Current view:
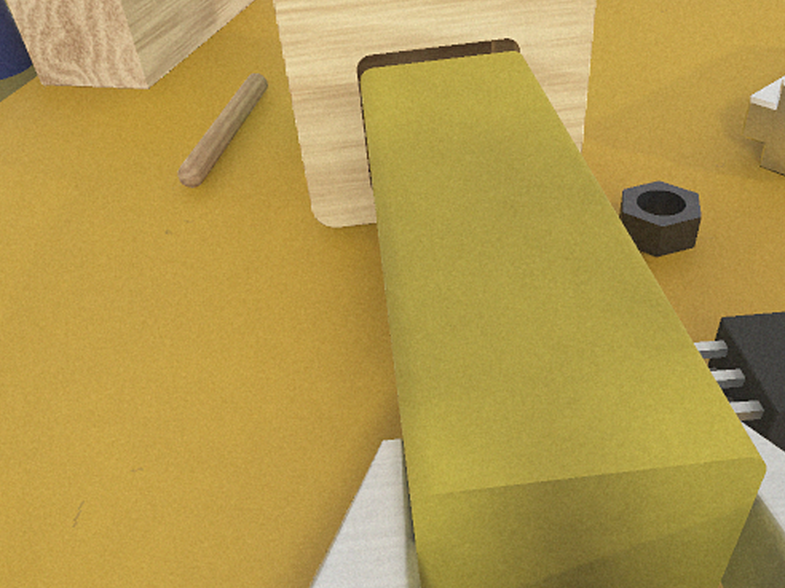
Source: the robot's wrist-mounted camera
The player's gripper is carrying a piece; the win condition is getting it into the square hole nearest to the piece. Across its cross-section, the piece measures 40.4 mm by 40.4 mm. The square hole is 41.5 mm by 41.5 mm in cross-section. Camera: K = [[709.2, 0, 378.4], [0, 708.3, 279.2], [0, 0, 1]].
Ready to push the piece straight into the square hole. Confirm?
Yes. It's lined up and straight, so guide it straight in.
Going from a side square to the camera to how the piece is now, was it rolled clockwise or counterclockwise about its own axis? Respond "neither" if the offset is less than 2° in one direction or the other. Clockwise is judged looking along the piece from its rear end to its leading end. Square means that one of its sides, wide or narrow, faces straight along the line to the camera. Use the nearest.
Clockwise
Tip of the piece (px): [444, 134]
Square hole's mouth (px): [441, 122]
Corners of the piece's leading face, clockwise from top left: [358, 69], [525, 49], [520, 191], [375, 209]
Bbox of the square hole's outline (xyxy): [354, 36, 520, 197]
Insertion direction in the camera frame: [-0.07, -0.63, 0.78]
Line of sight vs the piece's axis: 29°
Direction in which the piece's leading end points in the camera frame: [-0.07, -0.63, 0.78]
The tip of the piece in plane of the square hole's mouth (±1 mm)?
No
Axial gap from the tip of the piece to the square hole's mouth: 8 mm
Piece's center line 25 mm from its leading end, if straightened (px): [460, 185]
